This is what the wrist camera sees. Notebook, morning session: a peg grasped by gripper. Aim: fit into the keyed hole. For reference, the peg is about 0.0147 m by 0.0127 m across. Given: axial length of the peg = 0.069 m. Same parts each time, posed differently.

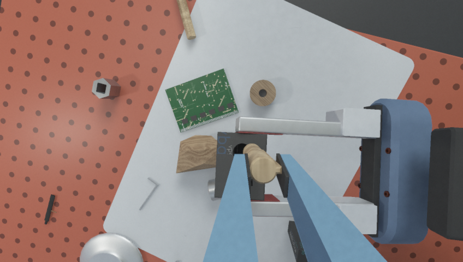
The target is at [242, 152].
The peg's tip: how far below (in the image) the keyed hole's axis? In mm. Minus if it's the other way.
-1.1

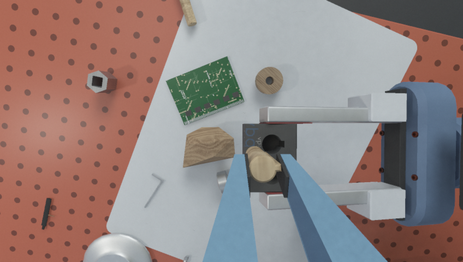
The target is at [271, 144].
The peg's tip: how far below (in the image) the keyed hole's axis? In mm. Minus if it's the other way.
7.5

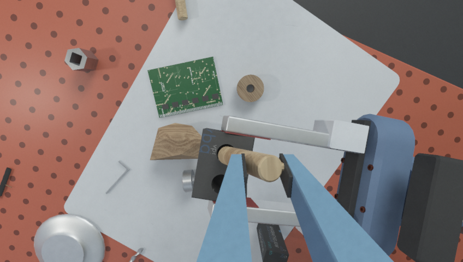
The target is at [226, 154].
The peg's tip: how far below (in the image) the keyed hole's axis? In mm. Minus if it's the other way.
0.5

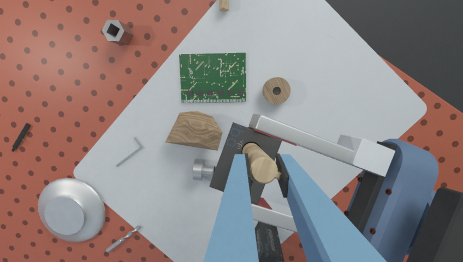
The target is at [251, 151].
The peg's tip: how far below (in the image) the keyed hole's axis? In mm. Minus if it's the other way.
-0.1

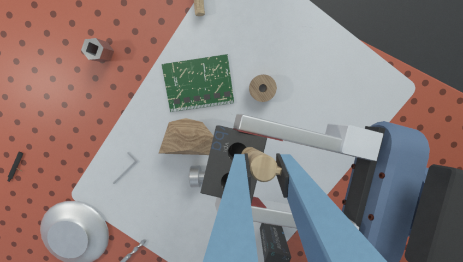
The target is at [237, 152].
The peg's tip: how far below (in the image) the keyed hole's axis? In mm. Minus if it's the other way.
2.4

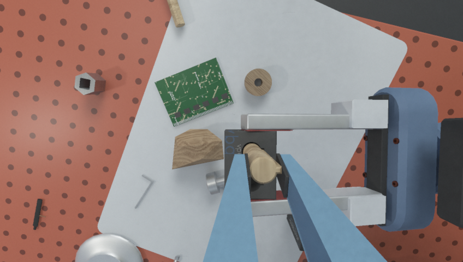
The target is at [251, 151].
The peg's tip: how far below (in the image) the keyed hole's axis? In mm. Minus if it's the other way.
0.0
